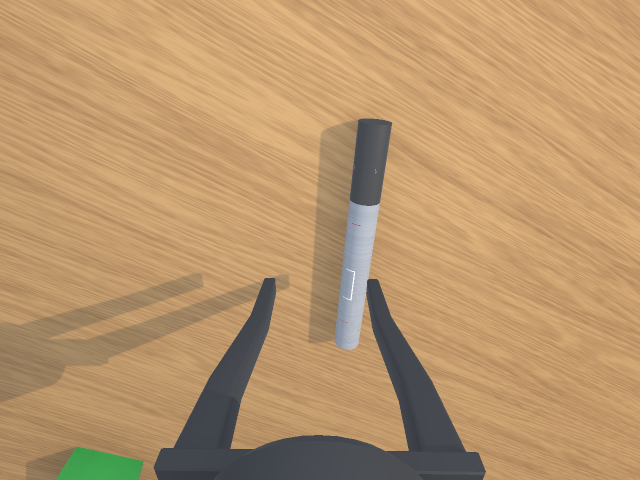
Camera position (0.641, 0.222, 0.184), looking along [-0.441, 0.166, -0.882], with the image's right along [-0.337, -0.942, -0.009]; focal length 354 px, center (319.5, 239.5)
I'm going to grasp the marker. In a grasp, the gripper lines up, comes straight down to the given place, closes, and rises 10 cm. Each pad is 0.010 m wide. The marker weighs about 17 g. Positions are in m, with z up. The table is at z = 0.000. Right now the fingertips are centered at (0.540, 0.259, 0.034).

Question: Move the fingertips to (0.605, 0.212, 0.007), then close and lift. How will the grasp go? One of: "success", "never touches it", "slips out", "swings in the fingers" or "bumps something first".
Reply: success

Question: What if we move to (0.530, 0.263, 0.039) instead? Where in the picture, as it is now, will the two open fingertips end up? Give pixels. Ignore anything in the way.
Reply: (275, 308) and (366, 309)
